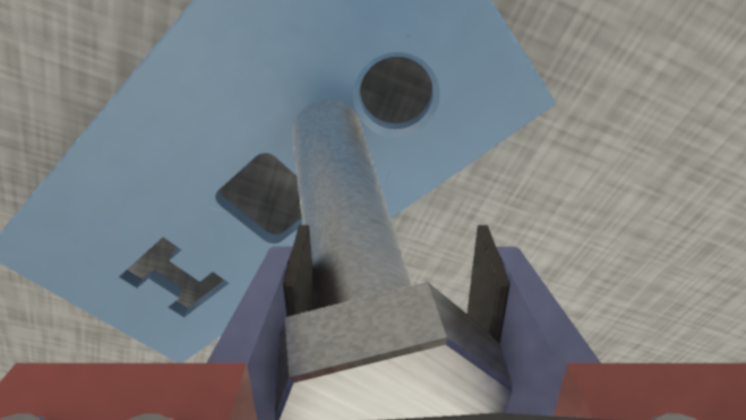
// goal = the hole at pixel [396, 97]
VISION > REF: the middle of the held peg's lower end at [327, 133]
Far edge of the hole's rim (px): [393, 131]
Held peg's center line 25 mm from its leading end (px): [343, 206]
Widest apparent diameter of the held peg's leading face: 70 px
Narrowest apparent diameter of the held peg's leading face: 64 px
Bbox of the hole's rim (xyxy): [359, 58, 433, 131]
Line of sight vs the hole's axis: 24°
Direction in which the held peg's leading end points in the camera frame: [-0.17, -0.71, 0.68]
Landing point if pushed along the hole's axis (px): [329, 120]
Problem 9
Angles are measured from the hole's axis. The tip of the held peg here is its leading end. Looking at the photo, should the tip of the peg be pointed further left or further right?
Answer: It should be pointed further right.
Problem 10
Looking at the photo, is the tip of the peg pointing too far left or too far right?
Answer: It's pointing too far left.
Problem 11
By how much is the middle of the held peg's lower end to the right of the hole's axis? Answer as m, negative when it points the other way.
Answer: -0.0137
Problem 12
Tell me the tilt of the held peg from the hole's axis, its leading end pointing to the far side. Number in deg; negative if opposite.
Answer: -1
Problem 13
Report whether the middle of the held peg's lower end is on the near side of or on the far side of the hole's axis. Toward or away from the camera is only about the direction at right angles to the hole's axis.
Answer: Far side
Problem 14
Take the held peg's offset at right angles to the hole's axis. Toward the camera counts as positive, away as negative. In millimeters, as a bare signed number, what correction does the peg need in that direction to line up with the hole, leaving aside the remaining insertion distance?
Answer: 5.8
